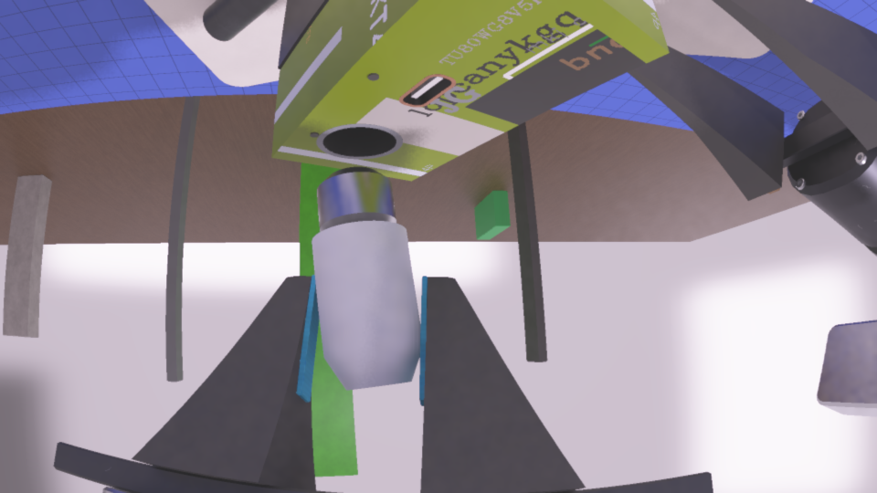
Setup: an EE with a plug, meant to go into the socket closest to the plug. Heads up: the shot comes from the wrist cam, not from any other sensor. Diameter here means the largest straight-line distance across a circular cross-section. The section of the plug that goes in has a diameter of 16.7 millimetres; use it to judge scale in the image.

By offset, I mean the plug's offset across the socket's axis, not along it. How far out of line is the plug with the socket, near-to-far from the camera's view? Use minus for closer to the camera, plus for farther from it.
-1.7 mm

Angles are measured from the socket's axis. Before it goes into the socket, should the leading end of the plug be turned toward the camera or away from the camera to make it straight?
toward

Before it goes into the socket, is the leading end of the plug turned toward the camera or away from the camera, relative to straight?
away

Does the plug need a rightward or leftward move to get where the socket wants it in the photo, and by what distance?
Rightward, 1.4 mm

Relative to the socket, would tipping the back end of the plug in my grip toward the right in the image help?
No

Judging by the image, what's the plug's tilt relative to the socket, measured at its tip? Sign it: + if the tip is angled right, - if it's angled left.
-5°

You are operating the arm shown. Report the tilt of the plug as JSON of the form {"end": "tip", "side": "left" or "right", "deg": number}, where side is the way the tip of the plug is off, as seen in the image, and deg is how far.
{"end": "tip", "side": "left", "deg": 5}
